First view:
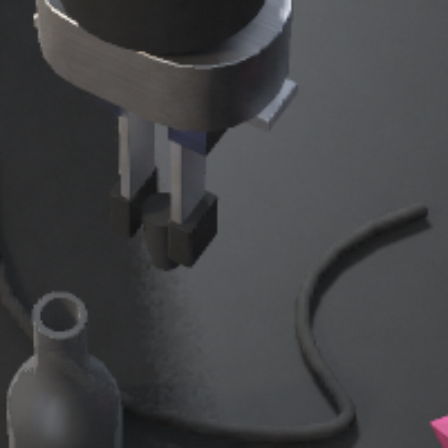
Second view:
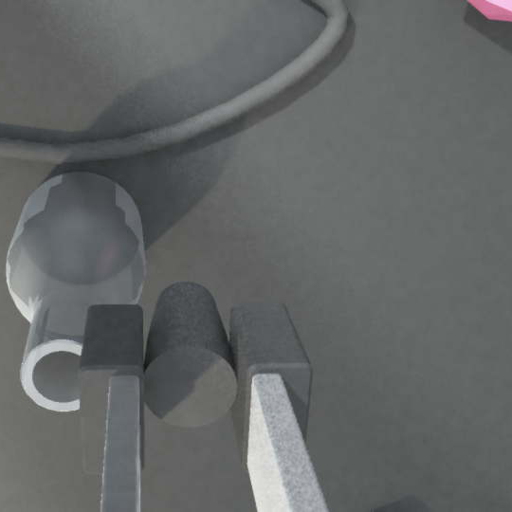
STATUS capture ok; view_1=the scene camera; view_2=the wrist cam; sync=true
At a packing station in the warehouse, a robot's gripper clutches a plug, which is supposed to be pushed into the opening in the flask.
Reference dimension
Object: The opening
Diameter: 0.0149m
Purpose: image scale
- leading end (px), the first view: (166, 257)
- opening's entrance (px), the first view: (60, 314)
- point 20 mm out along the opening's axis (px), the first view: (59, 283)
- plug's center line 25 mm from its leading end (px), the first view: (163, 213)
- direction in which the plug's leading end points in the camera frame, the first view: [0.11, 0.75, 0.65]
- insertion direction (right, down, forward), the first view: [0.05, 0.73, 0.68]
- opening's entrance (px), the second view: (62, 377)
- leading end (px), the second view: (185, 308)
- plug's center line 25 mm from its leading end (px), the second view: (188, 379)
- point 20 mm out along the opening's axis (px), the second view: (56, 428)
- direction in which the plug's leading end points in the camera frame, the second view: [0.04, -0.40, 0.92]
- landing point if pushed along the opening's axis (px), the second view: (176, 263)
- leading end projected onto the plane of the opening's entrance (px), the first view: (165, 292)
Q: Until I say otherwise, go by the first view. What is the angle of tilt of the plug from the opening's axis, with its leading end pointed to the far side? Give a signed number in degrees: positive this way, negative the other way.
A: -2.2
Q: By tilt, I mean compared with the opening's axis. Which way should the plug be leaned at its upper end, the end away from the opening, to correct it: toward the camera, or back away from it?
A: Toward the camera
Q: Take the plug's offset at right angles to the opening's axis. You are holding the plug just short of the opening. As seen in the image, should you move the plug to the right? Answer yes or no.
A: No
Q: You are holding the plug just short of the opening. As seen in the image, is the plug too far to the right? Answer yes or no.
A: Yes
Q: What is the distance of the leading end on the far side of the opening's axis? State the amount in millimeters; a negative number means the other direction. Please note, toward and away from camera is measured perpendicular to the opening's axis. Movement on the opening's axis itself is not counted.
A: 10.3
